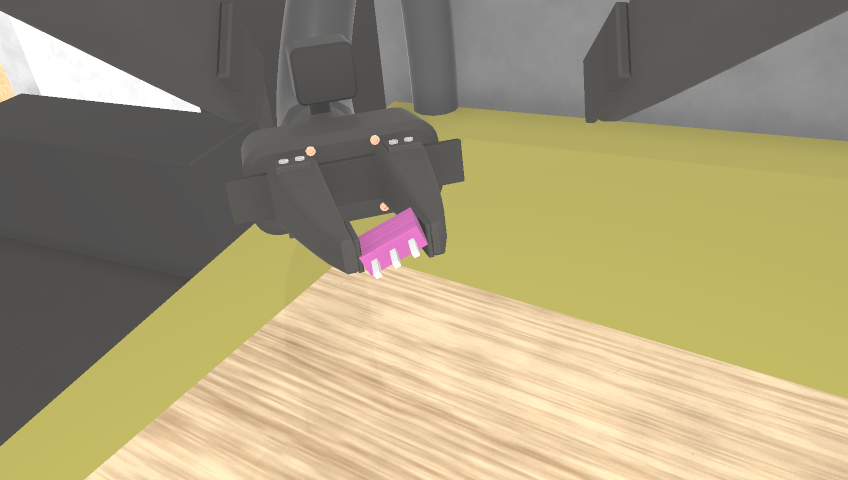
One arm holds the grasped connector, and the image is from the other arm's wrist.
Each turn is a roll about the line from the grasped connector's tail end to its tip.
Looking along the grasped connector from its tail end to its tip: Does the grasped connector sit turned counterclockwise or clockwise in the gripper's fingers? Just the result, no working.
Clockwise
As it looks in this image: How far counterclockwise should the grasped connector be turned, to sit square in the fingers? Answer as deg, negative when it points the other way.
-23.3
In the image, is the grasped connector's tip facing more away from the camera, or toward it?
Toward
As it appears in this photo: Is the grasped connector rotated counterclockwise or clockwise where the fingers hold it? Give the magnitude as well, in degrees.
23.3 degrees counterclockwise
